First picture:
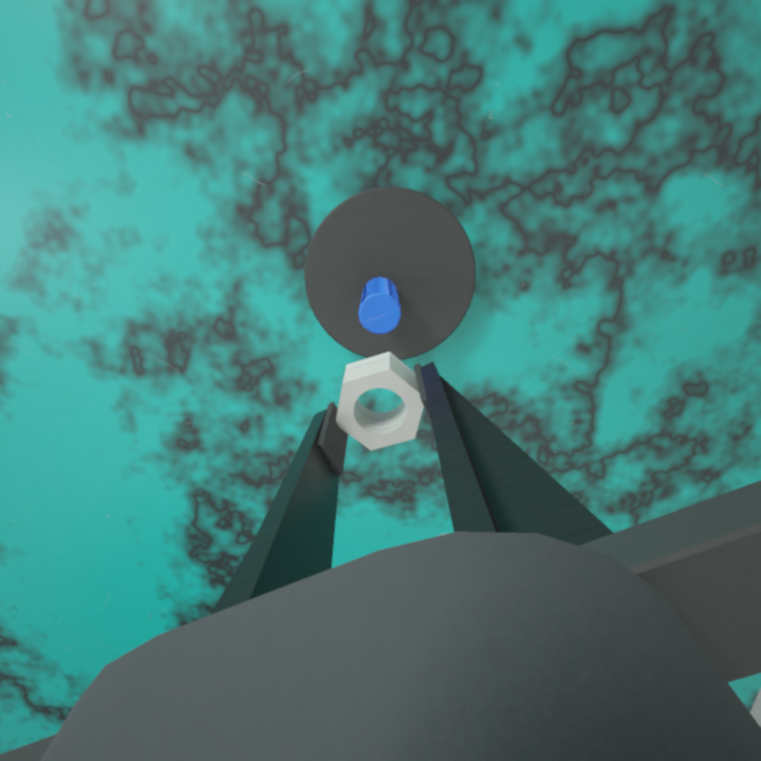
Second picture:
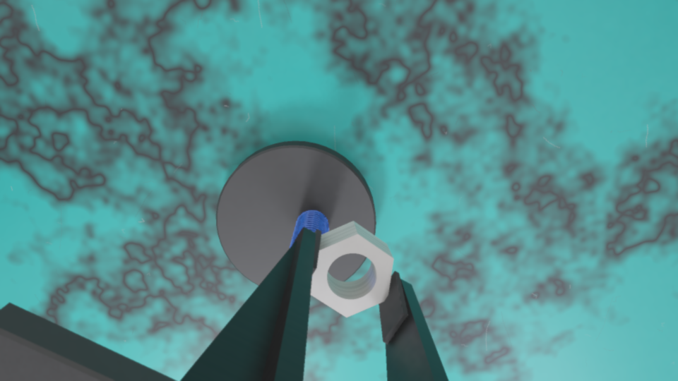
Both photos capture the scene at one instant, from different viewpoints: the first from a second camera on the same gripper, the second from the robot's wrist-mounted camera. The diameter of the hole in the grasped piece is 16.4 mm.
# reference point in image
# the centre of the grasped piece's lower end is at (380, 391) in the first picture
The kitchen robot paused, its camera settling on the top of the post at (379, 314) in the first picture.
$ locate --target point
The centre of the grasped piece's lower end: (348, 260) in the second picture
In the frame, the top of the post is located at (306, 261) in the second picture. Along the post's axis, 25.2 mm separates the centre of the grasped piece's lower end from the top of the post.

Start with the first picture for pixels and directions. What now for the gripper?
Swing the grasped piece's rear end 5° towards the camera, pivoting on its leading end. Shift the grasped piece 20.7 mm towards the camera. Then push it straight on.
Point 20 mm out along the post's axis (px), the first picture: (379, 327)
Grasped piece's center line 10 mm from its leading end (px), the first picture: (380, 405)
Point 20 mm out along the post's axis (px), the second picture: (301, 284)
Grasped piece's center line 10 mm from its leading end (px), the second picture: (350, 272)
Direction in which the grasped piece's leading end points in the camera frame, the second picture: [-0.09, -0.26, 0.96]
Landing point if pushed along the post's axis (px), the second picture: (348, 233)
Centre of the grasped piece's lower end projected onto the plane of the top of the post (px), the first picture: (380, 367)
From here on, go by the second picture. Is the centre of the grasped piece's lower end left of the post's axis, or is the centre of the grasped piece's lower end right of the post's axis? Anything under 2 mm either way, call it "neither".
Right
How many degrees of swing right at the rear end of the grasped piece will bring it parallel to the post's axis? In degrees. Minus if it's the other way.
-5
